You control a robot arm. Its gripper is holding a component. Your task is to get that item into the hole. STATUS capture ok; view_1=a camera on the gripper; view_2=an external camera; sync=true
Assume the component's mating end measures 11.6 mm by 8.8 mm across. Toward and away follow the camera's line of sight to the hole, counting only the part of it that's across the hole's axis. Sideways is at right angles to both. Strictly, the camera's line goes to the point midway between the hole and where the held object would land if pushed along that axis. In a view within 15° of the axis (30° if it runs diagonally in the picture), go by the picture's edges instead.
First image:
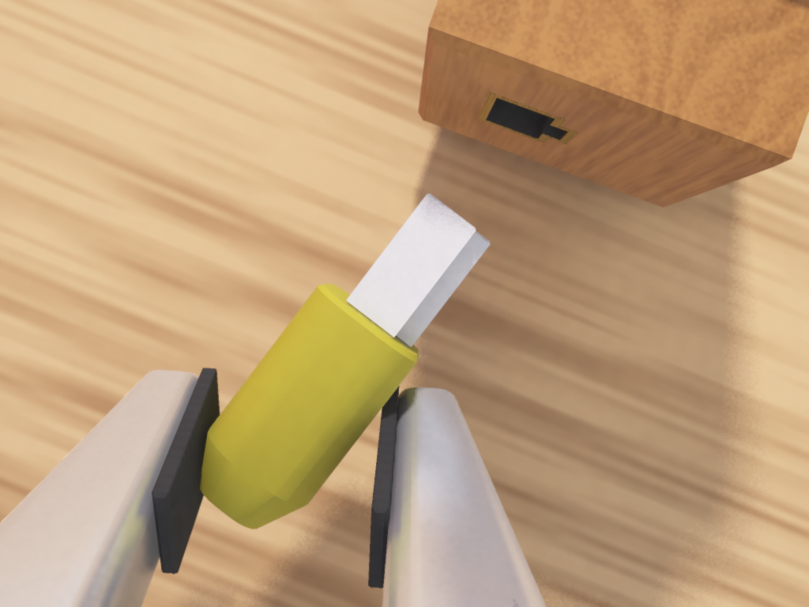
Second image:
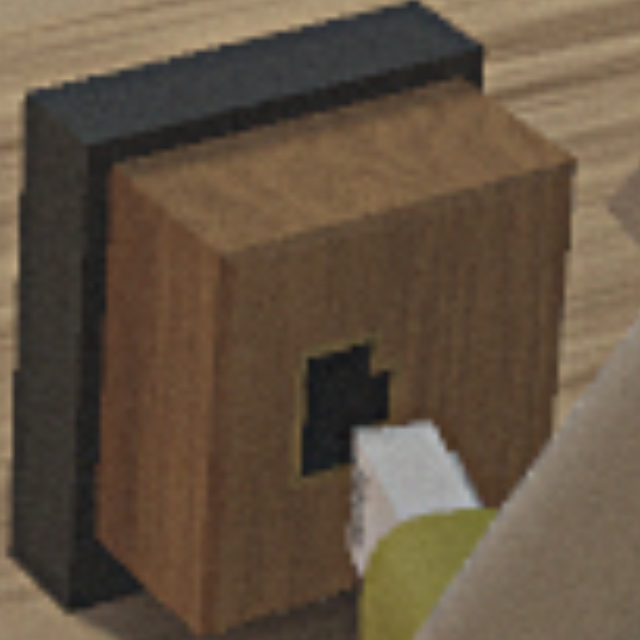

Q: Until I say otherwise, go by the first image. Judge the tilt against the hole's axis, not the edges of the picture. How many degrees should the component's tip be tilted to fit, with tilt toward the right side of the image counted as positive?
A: -18°
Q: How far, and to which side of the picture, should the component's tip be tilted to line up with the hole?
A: 18° to the left
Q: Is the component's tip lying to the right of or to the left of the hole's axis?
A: left
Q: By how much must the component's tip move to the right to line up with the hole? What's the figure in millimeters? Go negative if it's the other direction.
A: +3
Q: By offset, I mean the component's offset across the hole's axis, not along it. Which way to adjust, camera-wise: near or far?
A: Far.
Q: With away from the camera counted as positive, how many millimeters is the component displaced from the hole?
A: -1 mm
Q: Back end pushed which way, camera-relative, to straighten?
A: Toward the camera.
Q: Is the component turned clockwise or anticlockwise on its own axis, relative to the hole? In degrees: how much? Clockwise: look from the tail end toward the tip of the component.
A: anticlockwise, 2 degrees
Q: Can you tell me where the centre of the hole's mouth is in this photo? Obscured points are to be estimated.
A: (518, 119)
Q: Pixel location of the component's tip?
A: (452, 214)
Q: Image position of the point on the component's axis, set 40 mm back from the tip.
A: (243, 488)
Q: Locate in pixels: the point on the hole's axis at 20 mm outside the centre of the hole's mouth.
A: (460, 281)
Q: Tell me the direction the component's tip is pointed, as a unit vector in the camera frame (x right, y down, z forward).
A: [0.61, -0.79, -0.05]
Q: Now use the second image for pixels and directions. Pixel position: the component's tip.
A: (389, 483)
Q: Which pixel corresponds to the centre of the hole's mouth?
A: (335, 409)
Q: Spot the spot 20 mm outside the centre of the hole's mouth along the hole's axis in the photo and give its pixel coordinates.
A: (471, 523)
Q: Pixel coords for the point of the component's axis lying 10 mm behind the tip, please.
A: (424, 555)
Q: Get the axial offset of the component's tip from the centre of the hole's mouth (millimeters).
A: 13 mm
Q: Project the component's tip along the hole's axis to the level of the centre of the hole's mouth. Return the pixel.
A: (302, 409)
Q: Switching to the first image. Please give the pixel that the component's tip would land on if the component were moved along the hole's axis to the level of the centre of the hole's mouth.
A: (490, 106)
